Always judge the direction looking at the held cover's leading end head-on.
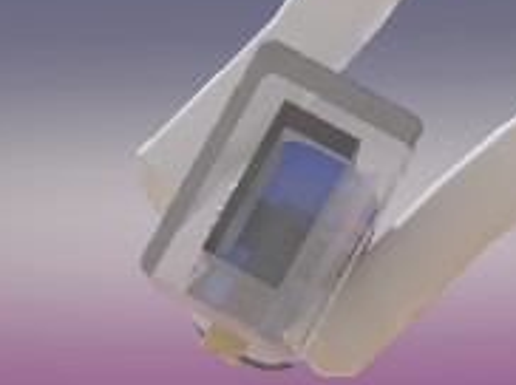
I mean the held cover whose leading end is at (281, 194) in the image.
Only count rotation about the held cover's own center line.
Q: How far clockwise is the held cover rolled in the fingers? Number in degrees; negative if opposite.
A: -16

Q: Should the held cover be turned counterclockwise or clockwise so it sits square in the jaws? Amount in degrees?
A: 16° clockwise
